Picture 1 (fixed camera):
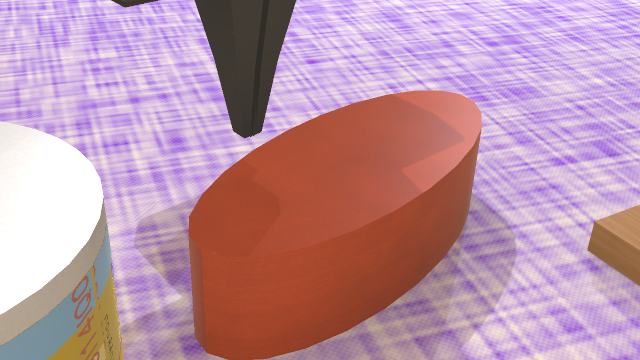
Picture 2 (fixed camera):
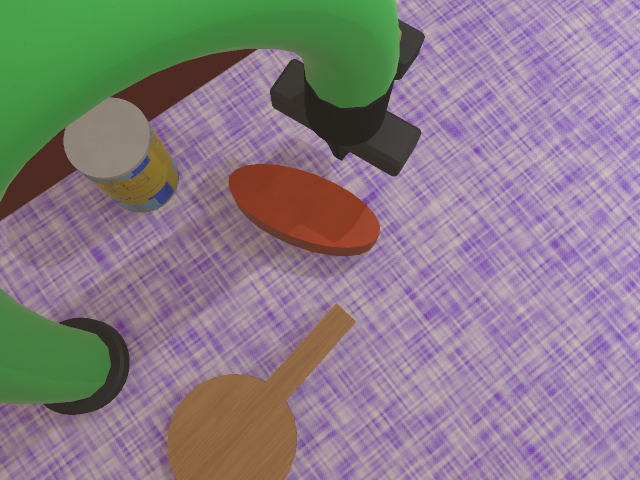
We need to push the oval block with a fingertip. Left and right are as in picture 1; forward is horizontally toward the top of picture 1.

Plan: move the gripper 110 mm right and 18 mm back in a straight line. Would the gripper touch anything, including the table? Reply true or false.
true
